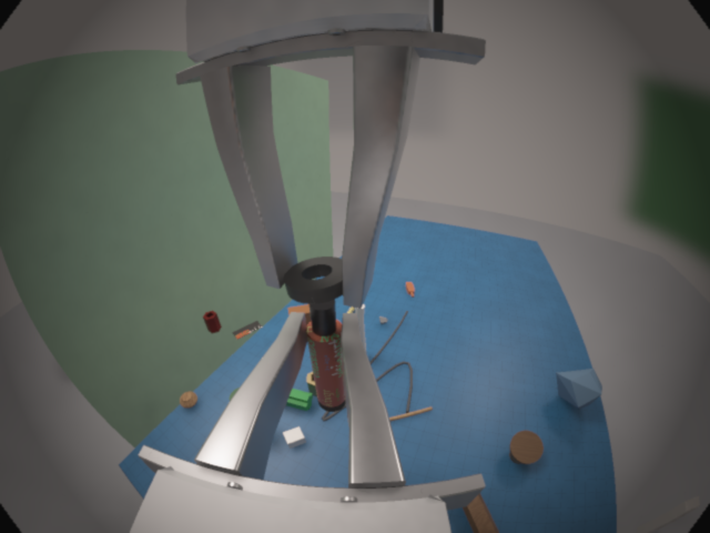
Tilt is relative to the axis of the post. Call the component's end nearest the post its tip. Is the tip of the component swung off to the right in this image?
Yes.
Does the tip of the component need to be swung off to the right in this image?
No.
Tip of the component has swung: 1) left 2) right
2
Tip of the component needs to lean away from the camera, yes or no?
Yes
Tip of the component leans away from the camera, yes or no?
No
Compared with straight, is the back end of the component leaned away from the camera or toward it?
Away from the camera
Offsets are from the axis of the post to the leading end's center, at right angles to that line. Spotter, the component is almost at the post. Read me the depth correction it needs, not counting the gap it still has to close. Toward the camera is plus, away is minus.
-7.2 mm
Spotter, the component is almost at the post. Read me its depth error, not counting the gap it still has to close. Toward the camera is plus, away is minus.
+7.2 mm
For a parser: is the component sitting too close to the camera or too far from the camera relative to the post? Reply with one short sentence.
It is too close to the camera.
